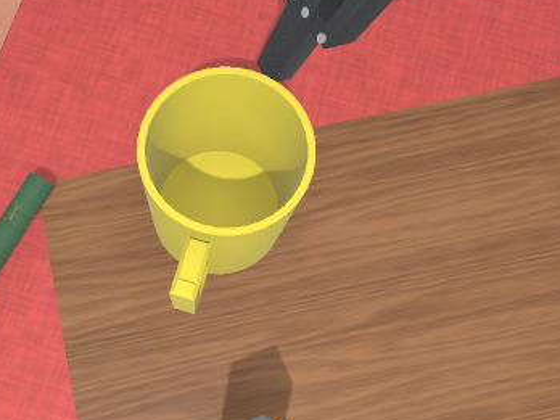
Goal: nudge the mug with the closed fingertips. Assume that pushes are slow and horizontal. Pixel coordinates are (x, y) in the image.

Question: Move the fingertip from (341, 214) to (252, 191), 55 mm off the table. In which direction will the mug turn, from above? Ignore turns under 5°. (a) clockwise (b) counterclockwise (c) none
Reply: c
